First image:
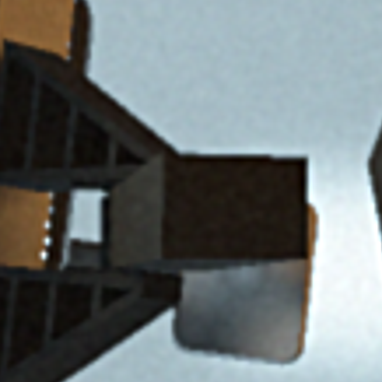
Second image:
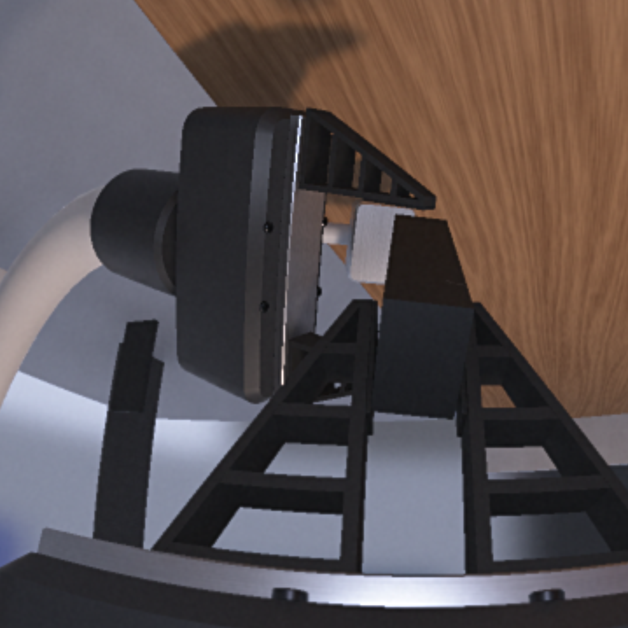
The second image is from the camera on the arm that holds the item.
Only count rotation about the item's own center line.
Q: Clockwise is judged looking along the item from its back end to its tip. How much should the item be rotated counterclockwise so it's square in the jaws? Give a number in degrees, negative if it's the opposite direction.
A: 6
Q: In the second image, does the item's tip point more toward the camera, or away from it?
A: Away
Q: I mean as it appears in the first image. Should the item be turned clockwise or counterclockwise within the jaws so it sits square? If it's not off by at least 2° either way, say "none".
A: Clockwise
